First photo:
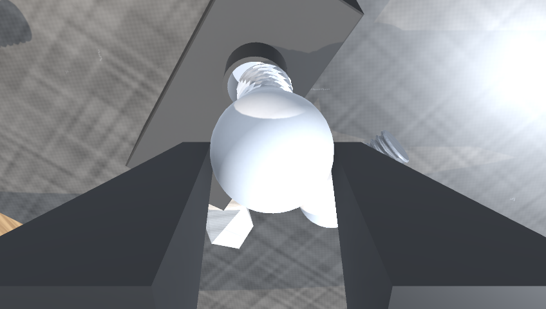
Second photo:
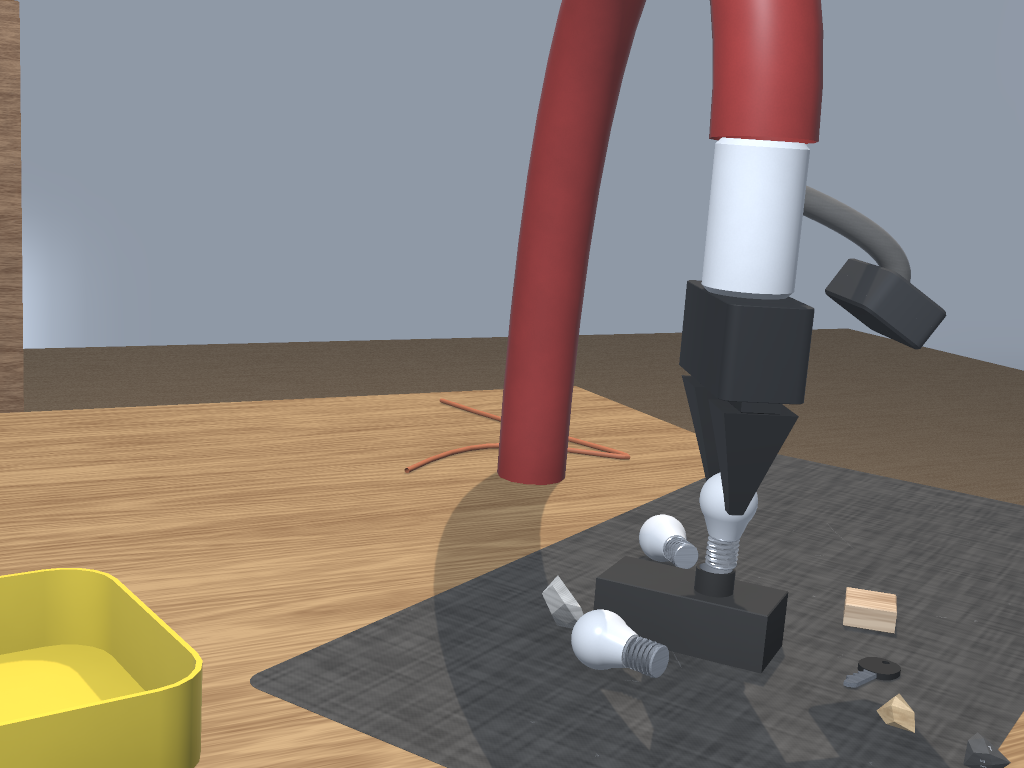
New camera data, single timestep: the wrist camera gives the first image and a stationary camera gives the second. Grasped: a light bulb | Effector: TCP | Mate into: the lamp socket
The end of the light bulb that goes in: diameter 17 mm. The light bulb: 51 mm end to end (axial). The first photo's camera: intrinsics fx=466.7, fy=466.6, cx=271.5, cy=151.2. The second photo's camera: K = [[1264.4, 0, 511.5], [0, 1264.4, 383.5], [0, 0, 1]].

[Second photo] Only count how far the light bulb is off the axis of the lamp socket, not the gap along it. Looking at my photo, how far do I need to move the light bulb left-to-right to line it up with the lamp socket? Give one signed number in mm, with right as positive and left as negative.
-2 mm
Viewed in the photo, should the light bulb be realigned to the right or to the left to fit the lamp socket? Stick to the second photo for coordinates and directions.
Left
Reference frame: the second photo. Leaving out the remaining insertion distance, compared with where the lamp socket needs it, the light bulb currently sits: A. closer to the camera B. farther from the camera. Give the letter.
A
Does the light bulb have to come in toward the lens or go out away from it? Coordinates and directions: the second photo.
out
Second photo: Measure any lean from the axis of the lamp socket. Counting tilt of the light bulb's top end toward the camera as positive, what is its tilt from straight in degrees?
3.6°
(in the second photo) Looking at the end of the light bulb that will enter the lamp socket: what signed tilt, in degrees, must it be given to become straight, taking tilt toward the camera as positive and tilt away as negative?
3.6°
